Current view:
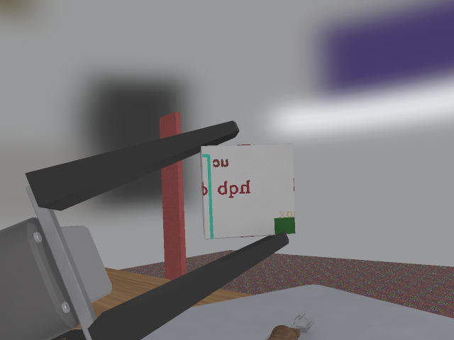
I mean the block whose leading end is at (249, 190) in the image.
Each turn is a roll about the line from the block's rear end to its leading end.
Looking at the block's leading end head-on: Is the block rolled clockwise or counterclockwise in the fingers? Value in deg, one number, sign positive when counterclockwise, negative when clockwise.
-21
